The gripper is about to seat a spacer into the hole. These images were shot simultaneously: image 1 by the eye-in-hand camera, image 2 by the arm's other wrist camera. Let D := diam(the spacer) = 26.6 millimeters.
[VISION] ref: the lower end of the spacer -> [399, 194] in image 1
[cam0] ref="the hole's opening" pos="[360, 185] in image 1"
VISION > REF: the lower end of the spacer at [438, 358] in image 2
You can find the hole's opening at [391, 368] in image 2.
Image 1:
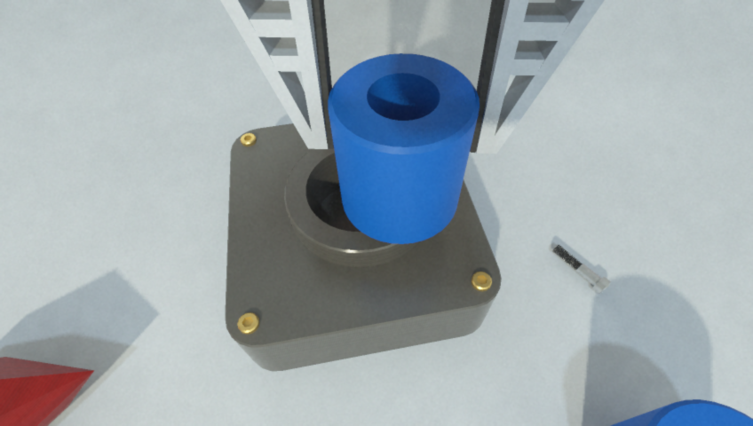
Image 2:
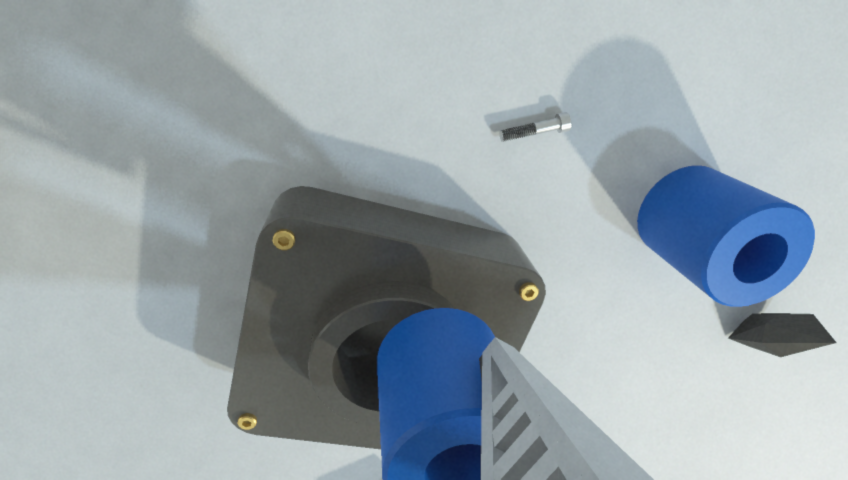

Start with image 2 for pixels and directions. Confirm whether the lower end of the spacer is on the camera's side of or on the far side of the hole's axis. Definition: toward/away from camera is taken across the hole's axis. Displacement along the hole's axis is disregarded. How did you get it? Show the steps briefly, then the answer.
Image 2: leading end at [438, 358], hole at [391, 368]
Image 1: leading end at [399, 194], hole at [360, 185]
Let g be the gap along the axis, d the offset away from image 2's camera, and s the offset to the right in image 2
s ≈ 10.6 mm
In image 2 it looks -0.9 mm out along the axis: 0.66 g + 0.75 d - 0.05 s = -0.9
In image 1 it looks -2.7 mm out along the axis: 0.63 g - 0.37 d - 0.68 s = -2.7
Solving: g = 4.5 mm, d = -4.5 mm
=> camera's side
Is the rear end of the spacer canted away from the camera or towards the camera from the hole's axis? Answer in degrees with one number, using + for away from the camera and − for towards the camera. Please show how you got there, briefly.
If it were straight, the spacer would be seen about 41° from end-on
It's seen about 41° from end-on
Its rear end leans 41 - 41 = 0°
=> 0
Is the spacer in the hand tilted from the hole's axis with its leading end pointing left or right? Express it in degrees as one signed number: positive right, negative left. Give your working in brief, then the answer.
Leading end at [438, 358]
20 mm back along its center line: [454, 432]
If it were straight, that would be at [454, 432]
The difference has a component of 0.0 px left
At about 5.52 px/mm, that's 0.0 / 5.52 = 0.0 mm
Its rear end leans asin(0.0 / 20) = 0° that way
=> 0
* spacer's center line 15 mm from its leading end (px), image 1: [401, 148]
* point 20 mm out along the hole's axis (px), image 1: [354, 125]
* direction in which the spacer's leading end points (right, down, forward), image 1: [0.02, 0.58, 0.82]
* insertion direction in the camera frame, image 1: [0.02, 0.58, 0.82]
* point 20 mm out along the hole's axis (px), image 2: [397, 438]
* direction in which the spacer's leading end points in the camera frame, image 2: [-0.12, -0.43, 0.89]
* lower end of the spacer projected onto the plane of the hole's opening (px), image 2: [435, 345]
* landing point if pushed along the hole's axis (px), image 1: [399, 205]
